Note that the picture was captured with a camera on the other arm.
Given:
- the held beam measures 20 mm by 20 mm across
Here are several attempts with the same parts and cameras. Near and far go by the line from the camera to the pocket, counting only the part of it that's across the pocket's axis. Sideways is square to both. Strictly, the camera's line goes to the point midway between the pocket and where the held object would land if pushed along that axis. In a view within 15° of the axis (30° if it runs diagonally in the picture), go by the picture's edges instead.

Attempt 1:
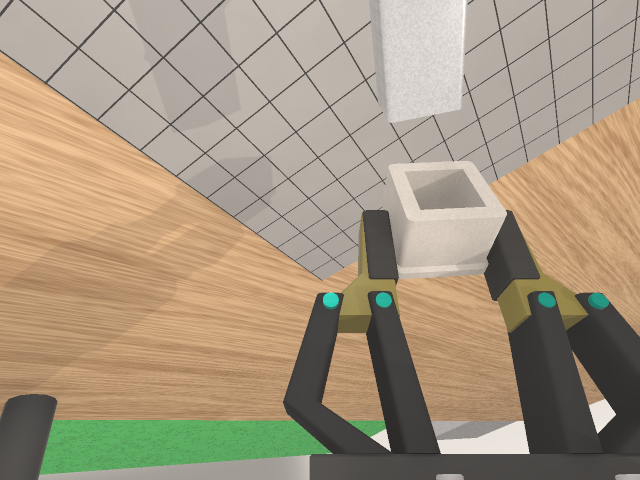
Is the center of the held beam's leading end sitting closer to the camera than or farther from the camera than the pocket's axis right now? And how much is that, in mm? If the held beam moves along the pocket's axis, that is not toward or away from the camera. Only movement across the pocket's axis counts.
2.1 mm farther
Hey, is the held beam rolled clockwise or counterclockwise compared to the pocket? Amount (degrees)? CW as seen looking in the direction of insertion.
1° clockwise
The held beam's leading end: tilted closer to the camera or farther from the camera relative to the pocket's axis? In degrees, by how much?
2° closer
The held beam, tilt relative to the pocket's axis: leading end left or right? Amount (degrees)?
12° right
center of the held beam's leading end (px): (416, 104)
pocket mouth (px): (443, 188)
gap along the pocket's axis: 25.6 mm

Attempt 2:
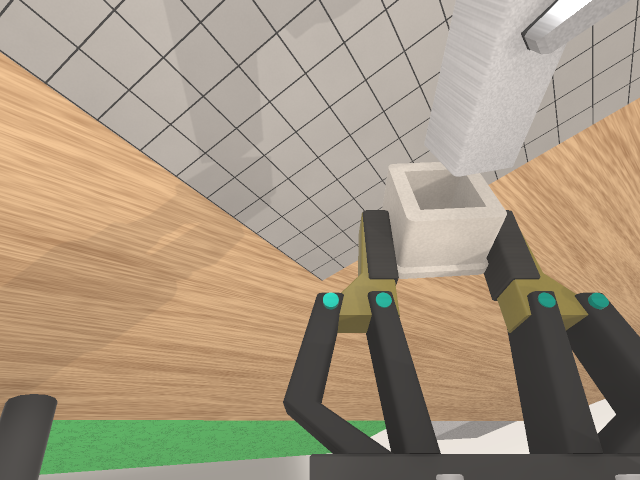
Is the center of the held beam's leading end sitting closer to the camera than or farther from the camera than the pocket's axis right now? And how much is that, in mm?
3.9 mm farther
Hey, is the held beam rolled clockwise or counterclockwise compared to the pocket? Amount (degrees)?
11° counterclockwise
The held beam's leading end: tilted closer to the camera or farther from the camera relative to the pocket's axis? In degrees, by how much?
0°
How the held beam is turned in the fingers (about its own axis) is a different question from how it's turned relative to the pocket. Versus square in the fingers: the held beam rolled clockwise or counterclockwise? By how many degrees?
0°
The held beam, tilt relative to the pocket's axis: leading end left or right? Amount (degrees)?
0°
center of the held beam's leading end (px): (466, 154)
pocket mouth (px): (443, 188)
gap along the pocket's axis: 11.5 mm

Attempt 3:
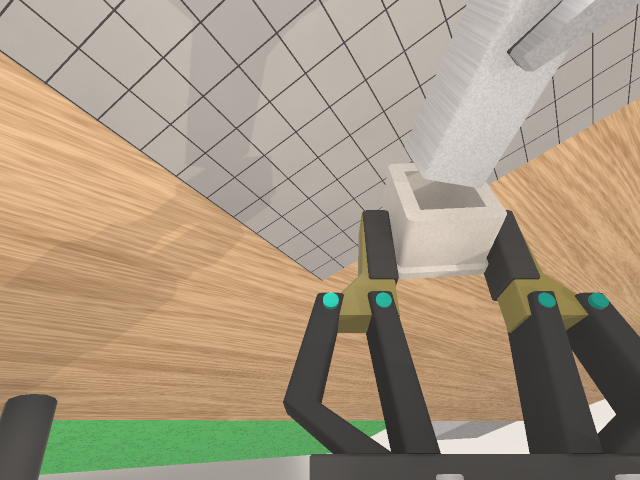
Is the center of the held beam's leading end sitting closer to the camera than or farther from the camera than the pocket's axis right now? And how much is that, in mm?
1.1 mm closer
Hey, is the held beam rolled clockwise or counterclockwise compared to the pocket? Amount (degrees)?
2° counterclockwise
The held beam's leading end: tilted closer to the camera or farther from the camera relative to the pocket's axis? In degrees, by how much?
9° closer
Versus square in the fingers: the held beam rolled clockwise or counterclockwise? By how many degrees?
1° counterclockwise
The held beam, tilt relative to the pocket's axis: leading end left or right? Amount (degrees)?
12° left
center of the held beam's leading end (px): (441, 166)
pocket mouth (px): (443, 188)
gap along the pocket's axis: 8.6 mm

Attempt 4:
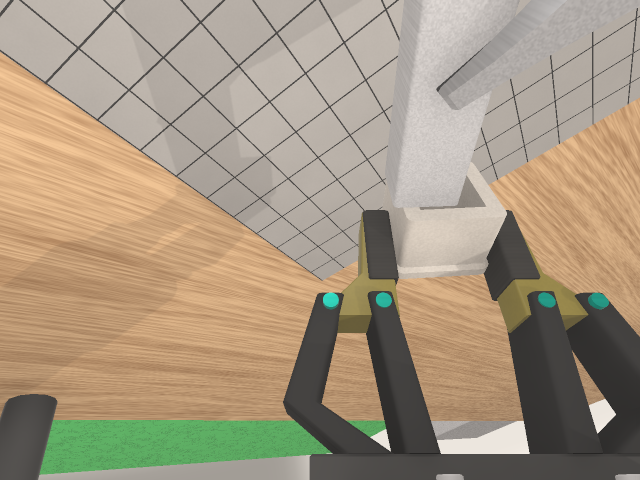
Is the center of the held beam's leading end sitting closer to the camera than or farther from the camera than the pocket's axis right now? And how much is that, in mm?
3.4 mm closer
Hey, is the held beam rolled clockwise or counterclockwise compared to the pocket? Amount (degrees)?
3° clockwise
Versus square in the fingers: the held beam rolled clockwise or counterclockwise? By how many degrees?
3° clockwise
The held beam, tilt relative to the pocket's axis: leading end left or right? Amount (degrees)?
1° right
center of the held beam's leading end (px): (419, 187)
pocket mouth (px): (443, 188)
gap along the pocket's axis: 0.8 mm

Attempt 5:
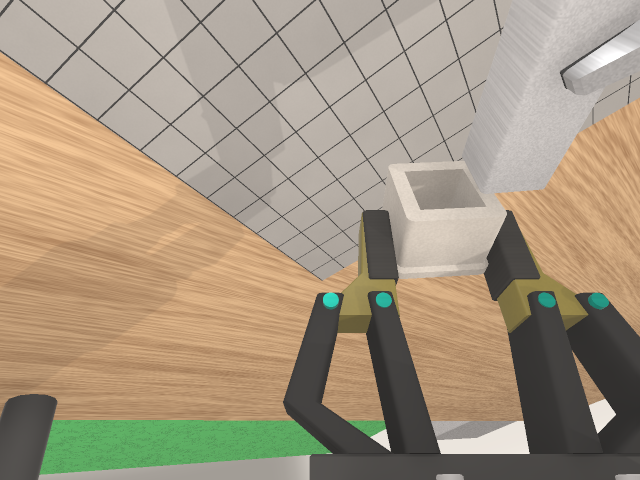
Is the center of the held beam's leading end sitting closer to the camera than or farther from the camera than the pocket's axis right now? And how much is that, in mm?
10.5 mm farther
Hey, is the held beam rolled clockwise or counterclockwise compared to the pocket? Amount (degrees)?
0°
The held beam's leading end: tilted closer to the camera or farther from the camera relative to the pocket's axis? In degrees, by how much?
6° farther
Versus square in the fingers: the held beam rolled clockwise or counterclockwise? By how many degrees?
0°
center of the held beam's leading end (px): (501, 170)
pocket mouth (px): (443, 188)
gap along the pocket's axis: 5.1 mm

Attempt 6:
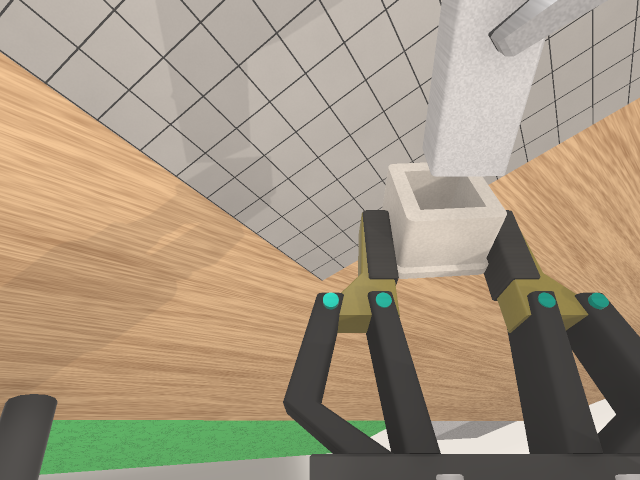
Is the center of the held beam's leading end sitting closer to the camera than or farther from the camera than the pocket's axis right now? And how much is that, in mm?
1.7 mm closer
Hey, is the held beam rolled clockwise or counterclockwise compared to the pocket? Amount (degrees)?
8° clockwise
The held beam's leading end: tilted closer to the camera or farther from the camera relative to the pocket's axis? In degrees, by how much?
5° closer
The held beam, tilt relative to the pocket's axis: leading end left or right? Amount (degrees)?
5° right
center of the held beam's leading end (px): (460, 160)
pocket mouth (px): (443, 188)
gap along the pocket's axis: 12.3 mm

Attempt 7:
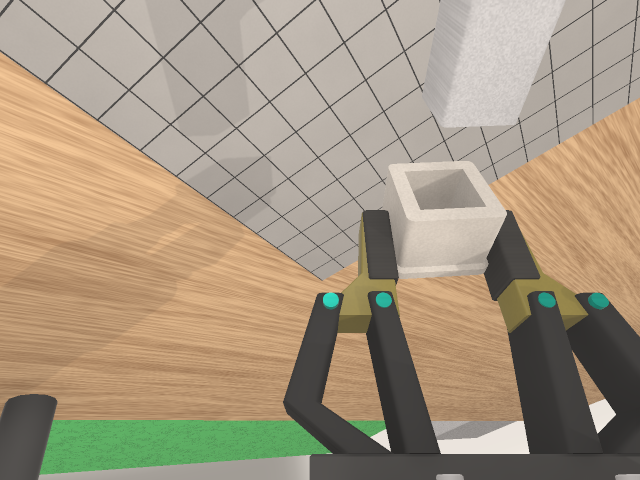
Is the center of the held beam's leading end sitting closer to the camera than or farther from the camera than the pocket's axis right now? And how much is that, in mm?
0.0 mm
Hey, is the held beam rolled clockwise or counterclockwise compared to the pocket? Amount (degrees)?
0°
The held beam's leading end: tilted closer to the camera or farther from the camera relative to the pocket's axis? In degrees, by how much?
0°
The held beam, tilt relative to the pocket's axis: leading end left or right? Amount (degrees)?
0°
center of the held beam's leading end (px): (465, 109)
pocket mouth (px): (443, 188)
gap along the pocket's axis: 27.0 mm

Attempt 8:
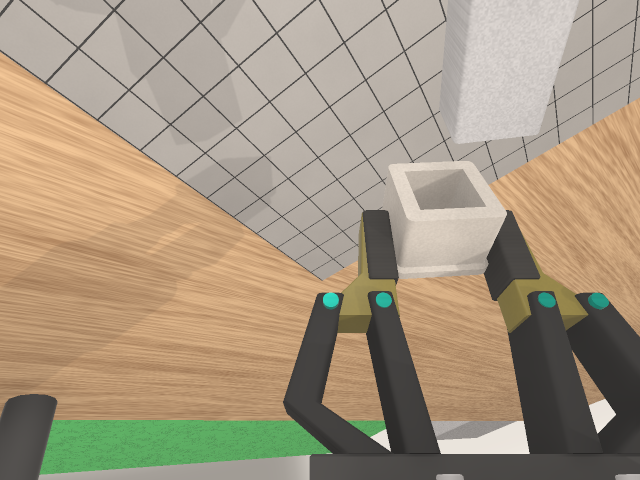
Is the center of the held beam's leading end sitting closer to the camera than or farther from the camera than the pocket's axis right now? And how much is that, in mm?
4.5 mm closer
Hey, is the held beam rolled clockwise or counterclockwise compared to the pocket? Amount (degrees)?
6° clockwise
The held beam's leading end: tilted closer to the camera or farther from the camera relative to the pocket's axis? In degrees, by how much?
4° farther
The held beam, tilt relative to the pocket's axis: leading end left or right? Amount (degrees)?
7° right
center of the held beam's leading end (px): (484, 119)
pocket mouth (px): (443, 188)
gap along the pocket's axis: 27.0 mm
